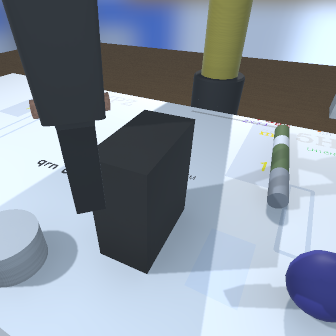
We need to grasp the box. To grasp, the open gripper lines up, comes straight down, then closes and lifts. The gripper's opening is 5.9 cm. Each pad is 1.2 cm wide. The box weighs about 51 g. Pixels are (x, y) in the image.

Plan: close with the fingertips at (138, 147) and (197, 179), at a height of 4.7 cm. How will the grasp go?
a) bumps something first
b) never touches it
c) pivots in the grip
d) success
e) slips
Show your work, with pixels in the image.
Way in: clear.
The fingers overlap it by 3.3 cm from their tips.
Width at the pads: 4.1 cm
Once gripped, the pads press on it about 10° from head-on.
Weight: about 51 g
Center of mass: (145, 189), 2.9 cm horizontally from the middle of where it's gripped
The pads can hold that.
Answer: d
